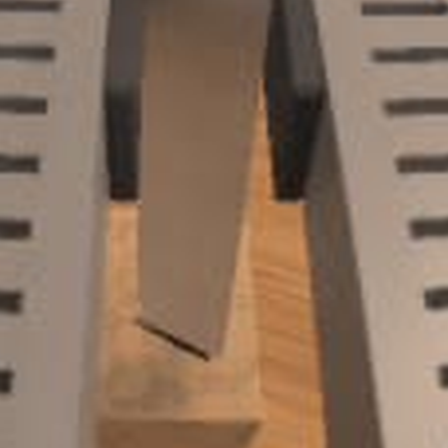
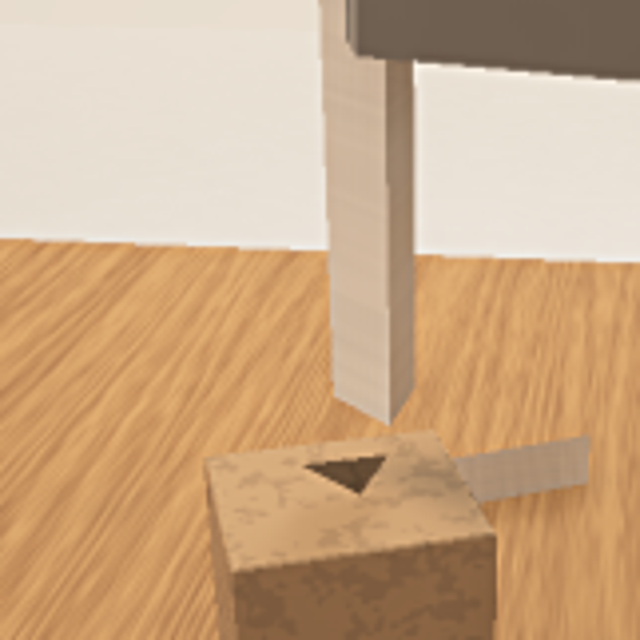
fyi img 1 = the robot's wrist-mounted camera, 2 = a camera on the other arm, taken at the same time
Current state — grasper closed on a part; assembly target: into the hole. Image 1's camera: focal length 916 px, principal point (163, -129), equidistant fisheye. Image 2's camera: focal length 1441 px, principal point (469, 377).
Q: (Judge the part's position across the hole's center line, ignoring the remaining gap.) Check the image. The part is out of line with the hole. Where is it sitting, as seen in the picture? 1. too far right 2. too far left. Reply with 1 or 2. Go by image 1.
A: 1

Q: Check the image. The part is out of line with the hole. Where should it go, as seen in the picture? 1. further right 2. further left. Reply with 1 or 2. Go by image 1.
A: 2

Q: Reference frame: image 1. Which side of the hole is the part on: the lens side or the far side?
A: the lens side

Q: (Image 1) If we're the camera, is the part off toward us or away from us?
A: toward us

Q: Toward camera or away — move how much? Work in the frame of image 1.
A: 4.6 mm away from the camera.

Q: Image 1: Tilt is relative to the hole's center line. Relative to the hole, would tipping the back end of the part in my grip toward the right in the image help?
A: Yes
